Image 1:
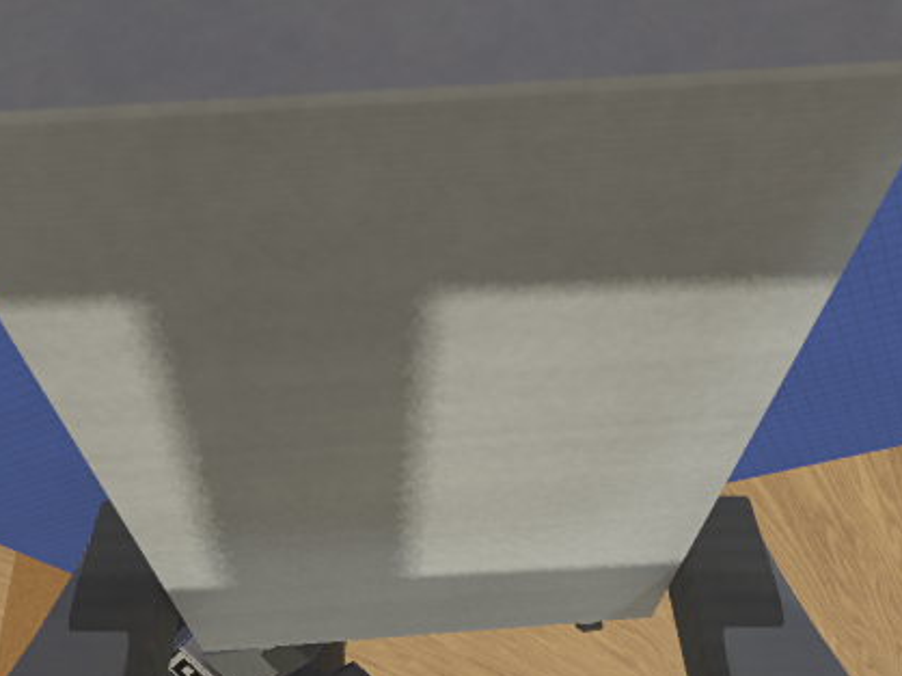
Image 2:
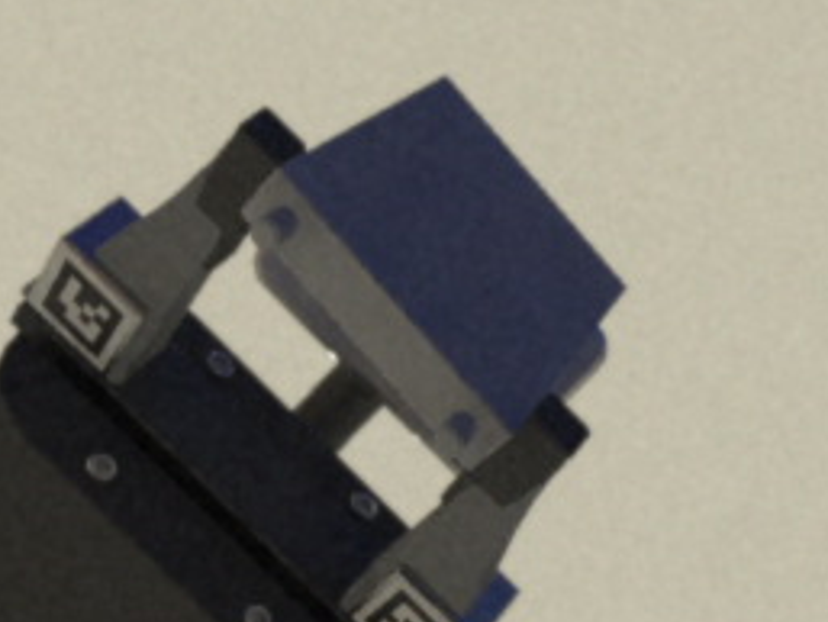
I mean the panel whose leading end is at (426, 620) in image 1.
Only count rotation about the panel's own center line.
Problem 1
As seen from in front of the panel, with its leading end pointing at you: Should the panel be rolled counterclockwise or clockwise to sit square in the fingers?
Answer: Counterclockwise
